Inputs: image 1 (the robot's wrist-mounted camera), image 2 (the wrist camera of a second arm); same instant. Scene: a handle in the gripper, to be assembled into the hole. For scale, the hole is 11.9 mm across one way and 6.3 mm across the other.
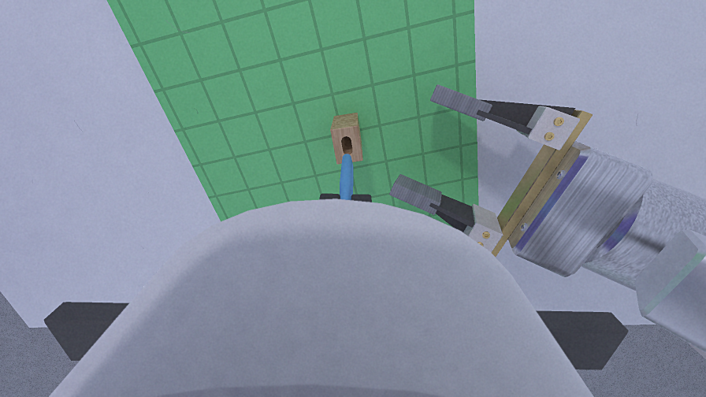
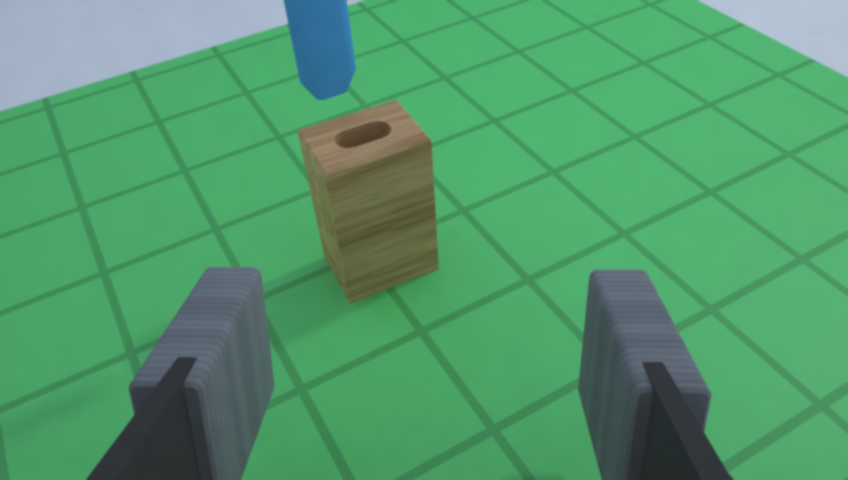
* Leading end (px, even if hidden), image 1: (348, 160)
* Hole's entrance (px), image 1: (347, 145)
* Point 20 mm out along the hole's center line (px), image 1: (346, 157)
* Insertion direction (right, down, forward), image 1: [0.00, -0.47, 0.88]
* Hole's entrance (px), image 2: (363, 134)
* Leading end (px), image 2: (331, 92)
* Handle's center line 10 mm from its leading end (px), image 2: (323, 45)
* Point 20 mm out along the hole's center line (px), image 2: (350, 45)
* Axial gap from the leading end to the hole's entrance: 12 mm
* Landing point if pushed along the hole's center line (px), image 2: (339, 142)
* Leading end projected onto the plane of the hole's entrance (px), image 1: (348, 153)
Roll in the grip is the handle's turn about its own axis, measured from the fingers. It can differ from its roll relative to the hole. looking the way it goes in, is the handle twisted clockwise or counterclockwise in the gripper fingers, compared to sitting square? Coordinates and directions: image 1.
counterclockwise
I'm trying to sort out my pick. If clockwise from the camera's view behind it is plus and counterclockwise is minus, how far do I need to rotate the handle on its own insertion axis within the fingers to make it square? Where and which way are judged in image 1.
13°
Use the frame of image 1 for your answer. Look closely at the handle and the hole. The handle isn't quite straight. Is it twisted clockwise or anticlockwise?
anticlockwise
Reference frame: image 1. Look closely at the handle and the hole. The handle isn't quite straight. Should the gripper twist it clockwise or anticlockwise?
clockwise
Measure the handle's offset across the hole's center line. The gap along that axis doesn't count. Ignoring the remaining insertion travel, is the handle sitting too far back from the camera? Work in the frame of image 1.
Yes.
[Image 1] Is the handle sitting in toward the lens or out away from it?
out
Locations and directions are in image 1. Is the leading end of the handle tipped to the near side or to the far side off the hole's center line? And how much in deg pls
0°
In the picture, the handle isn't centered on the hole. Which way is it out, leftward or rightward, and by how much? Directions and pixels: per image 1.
Rightward, 1 mm
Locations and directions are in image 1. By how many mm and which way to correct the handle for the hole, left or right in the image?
1 mm left
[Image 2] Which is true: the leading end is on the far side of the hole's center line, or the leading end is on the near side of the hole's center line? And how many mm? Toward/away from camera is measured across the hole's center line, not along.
1 mm to the near side
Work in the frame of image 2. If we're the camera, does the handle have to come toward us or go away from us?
away from us
